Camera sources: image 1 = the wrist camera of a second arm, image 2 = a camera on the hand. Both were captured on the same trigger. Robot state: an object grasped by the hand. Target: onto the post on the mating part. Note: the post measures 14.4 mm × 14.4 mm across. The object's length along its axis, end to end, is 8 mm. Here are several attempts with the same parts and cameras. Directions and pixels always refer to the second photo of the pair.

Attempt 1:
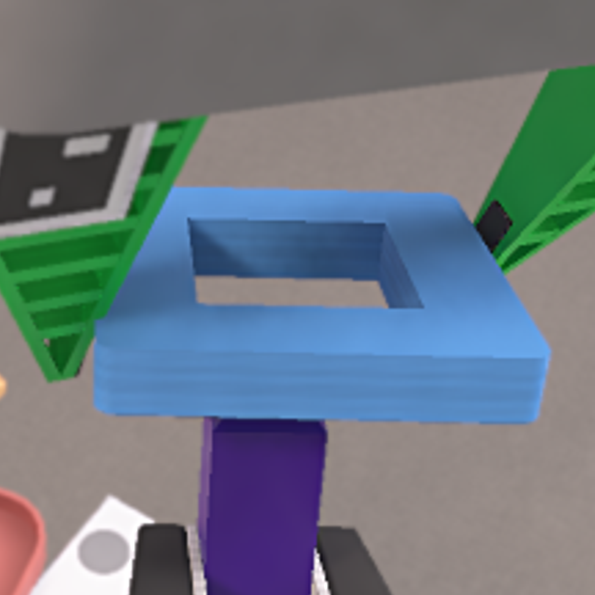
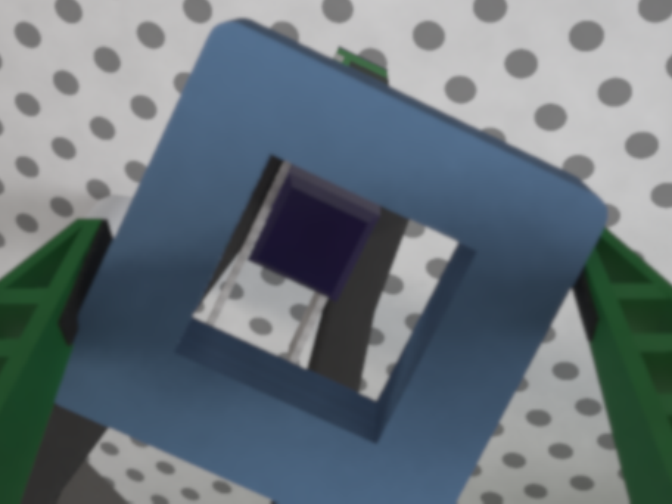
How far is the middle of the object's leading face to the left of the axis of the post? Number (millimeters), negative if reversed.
-3.0
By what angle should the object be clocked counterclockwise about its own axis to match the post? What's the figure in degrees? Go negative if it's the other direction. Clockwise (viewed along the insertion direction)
0
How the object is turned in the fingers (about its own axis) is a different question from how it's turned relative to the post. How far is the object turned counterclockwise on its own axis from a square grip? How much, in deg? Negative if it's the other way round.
-26
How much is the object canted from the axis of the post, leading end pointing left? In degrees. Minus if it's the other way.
0
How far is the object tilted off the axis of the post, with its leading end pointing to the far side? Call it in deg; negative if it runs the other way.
0
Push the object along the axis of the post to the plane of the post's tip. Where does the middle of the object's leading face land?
(333, 241)

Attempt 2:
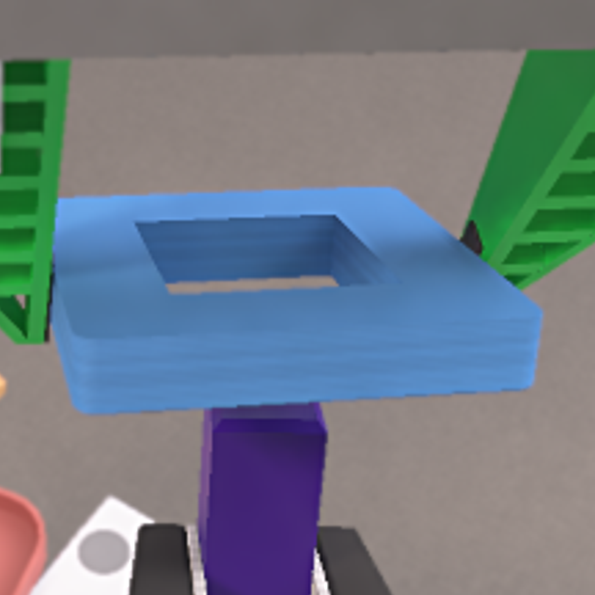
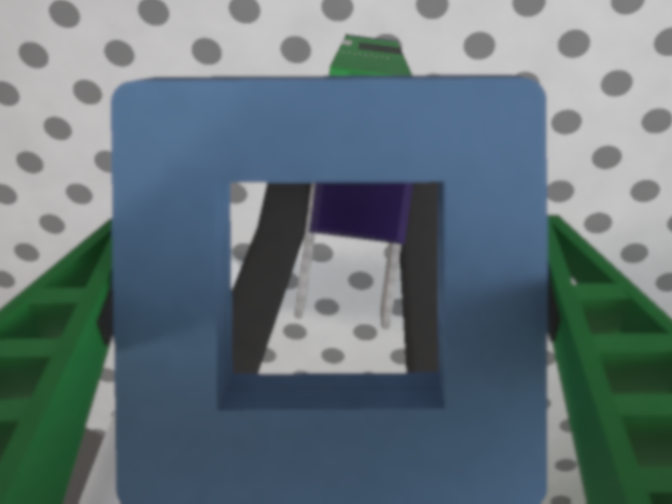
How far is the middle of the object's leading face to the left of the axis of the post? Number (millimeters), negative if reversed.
2.9
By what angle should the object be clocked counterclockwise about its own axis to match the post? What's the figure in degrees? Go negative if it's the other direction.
-8
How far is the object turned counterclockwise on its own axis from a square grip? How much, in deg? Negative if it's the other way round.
0
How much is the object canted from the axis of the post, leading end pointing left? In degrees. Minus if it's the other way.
-1
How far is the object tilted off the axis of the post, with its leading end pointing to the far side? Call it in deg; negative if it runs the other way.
5
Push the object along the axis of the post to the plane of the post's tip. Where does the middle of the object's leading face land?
(339, 230)

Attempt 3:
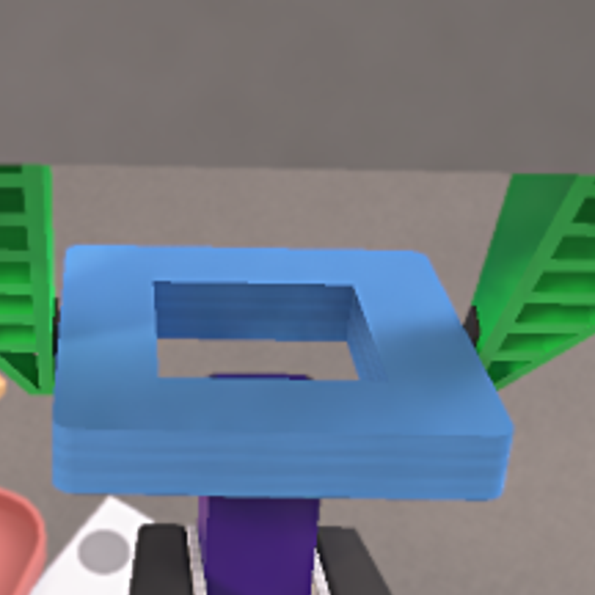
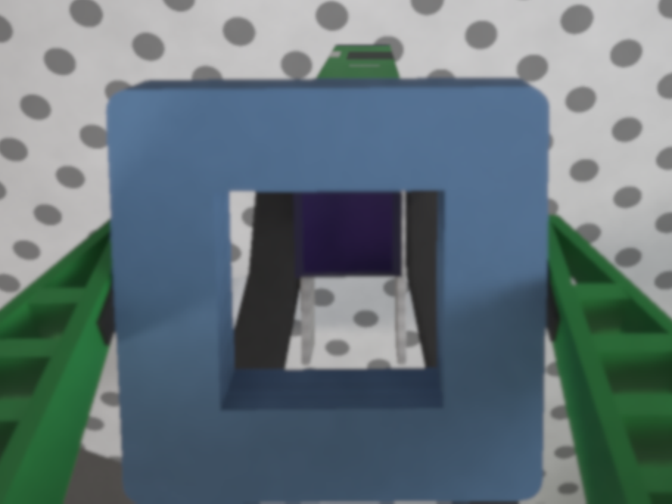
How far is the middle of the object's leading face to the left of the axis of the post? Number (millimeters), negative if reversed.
1.1
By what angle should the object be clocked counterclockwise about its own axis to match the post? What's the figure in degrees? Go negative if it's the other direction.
0
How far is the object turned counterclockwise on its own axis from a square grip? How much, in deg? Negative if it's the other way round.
0
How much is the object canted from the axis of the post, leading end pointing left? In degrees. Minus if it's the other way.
0
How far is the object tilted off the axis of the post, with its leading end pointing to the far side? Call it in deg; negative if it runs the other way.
0
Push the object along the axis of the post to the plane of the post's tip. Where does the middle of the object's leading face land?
(336, 260)

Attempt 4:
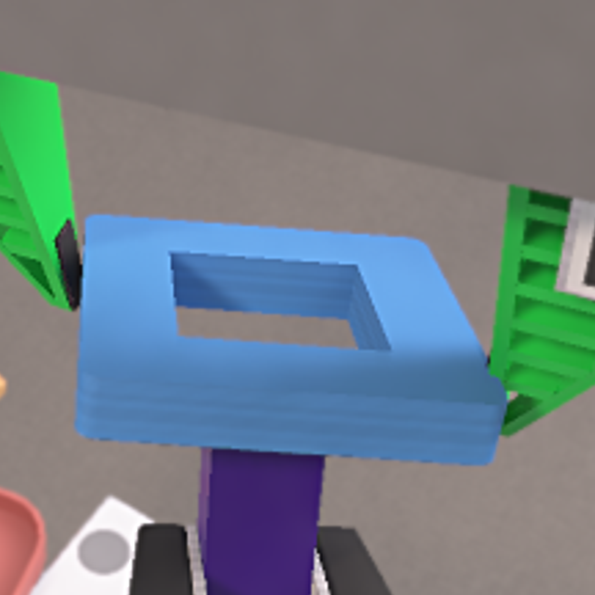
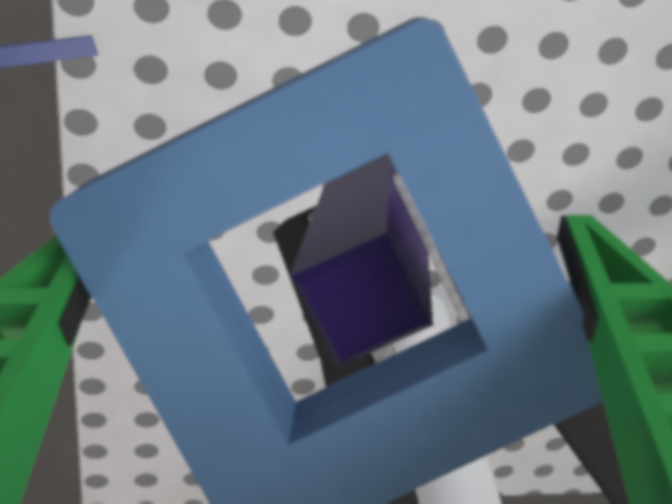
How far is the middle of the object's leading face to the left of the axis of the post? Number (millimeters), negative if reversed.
3.4
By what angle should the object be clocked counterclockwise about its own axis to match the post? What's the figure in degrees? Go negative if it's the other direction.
0
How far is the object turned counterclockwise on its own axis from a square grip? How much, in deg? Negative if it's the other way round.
26
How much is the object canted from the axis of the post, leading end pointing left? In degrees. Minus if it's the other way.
3
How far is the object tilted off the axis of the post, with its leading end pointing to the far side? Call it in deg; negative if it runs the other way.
2
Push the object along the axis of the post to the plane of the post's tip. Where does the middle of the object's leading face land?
(342, 262)
